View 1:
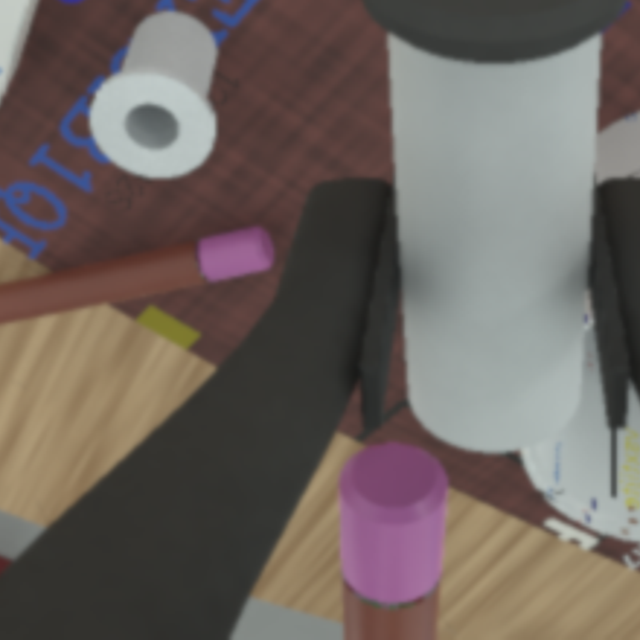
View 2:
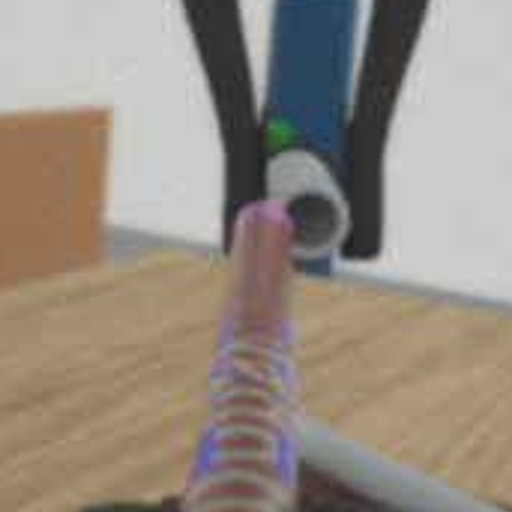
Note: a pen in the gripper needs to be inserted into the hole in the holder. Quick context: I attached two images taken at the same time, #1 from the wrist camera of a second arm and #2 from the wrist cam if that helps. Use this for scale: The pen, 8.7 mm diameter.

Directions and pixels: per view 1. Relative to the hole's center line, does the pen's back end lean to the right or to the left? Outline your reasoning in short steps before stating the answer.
Leading end at (393, 475)
20 mm back along its center line: (391, 605)
If it were straight, that would be at (405, 605)
The difference has a component of 14.5 px to the left
At about 11.09 px/mm, that's 14.5 / 11.09 = 1.3 mm
Its back end leans asin(1.3 / 20) = 4° that way, so its leading end points to the right
Final answer: left

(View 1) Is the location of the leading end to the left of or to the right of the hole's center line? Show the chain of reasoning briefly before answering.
Leading end at (393, 475), hole at (494, 391)
Gap along the axis ≈ 9.6 mm
Pushed straight in, it lands at (387, 398)
Its miss has a component of 107.8 px to the left
Scale that way ≈ 13.39 px/mm
Offset = 107.8 / 13.39 = 8.1 mm
Final answer: left
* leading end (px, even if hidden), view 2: (264, 227)
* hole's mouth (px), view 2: (310, 221)
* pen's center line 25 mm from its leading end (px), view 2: (260, 264)
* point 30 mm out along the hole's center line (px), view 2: (327, 263)
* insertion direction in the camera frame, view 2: [-0.04, -0.18, 0.98]
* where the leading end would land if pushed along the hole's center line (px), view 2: (261, 215)
